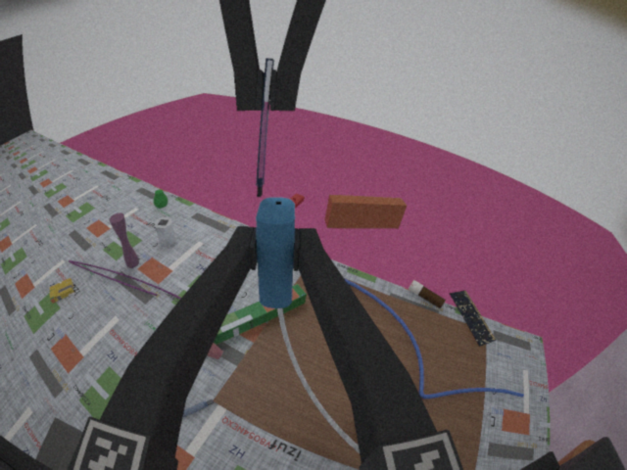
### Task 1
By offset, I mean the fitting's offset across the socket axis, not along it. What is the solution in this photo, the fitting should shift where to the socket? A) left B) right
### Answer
B
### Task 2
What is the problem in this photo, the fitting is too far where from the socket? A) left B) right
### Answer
A
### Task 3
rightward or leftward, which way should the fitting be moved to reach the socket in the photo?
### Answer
rightward
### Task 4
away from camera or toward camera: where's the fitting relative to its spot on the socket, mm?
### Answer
away from camera, 4.6 mm
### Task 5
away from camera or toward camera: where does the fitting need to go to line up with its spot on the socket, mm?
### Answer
toward camera, 4.6 mm
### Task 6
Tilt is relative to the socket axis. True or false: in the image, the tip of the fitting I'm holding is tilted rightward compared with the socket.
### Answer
False
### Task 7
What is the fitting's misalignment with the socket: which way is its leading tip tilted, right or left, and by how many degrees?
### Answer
Left, 3 degrees
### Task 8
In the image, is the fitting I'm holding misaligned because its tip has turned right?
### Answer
No
